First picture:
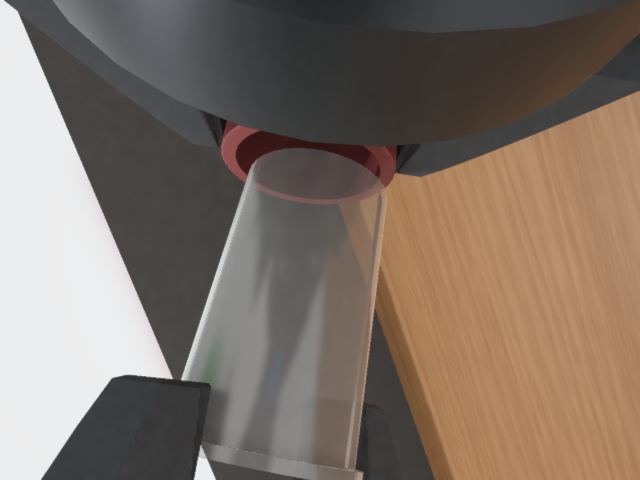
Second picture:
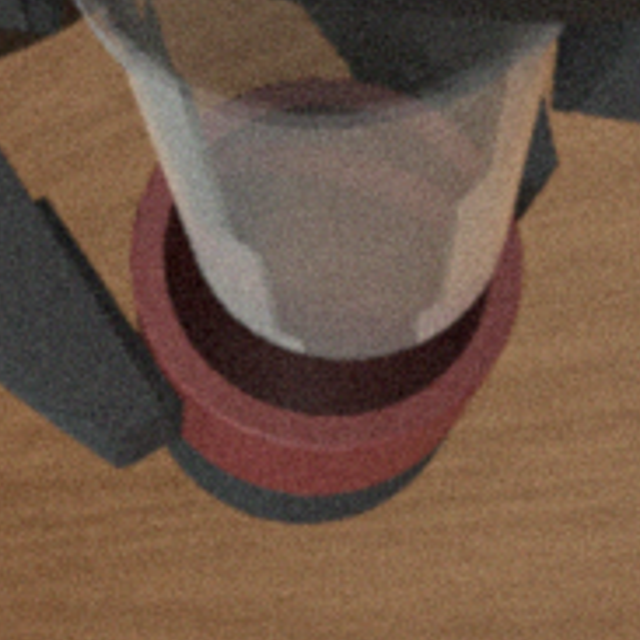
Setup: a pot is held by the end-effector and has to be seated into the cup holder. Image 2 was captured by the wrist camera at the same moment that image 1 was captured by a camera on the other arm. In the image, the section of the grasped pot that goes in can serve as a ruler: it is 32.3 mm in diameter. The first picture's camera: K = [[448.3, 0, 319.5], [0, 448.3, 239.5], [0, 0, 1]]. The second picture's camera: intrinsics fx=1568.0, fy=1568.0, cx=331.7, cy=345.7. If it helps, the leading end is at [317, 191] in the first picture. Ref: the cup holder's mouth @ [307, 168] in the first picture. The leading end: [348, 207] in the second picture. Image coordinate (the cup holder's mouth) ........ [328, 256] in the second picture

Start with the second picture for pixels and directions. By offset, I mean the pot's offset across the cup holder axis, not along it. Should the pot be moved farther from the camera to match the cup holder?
No

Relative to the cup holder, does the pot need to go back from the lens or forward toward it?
Forward toward the lens, 3.2 mm.

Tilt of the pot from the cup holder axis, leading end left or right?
right

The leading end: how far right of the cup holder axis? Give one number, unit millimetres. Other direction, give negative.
0.8
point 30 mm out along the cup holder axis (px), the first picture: [291, 290]
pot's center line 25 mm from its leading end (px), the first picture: [295, 293]
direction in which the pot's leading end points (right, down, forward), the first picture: [0.18, -0.89, 0.42]
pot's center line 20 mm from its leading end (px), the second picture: [342, 120]
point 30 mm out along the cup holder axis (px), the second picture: [356, 139]
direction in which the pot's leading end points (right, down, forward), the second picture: [0.03, 0.30, 0.95]
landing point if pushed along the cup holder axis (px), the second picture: [342, 229]
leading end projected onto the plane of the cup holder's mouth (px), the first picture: [320, 166]
